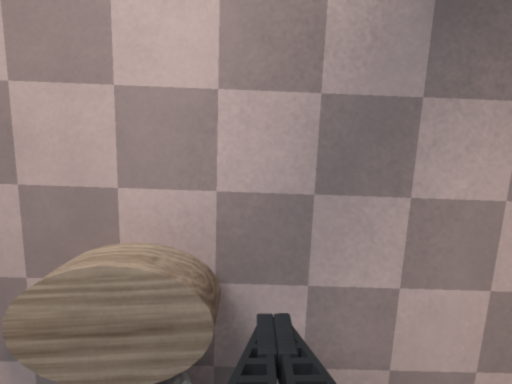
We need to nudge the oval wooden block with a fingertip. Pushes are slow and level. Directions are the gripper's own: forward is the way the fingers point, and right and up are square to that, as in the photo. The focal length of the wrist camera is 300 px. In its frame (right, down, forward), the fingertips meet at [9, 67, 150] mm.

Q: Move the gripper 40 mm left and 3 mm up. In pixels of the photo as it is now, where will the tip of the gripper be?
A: [193, 322]

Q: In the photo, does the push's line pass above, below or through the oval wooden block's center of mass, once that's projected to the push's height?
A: Through it

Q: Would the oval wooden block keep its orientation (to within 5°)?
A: Yes.
